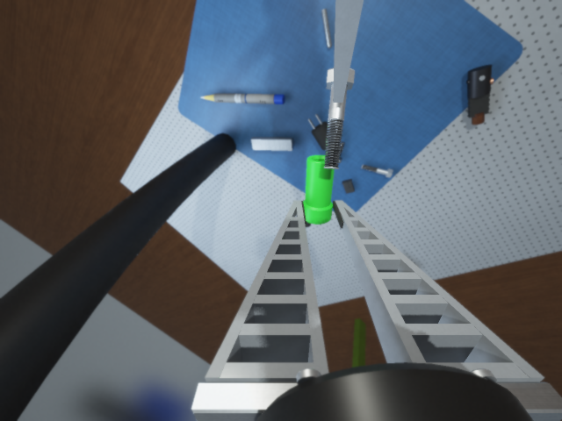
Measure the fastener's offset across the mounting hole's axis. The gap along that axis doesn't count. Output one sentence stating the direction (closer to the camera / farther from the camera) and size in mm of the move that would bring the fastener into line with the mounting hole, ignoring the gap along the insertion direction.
Move it 22.5 mm farther from the camera.

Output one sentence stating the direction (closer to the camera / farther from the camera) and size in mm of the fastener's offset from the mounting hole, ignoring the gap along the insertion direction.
The fastener is 22.5 mm closer to the camera.

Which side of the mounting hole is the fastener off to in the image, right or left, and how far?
Right, 5.8 mm

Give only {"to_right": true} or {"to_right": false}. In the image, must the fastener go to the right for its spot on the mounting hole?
{"to_right": false}

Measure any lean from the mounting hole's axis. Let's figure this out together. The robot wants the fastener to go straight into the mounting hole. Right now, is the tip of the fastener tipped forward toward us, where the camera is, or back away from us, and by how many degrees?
Forward toward us, 21.5 degrees.

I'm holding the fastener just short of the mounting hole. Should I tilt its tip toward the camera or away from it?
Away from the camera.
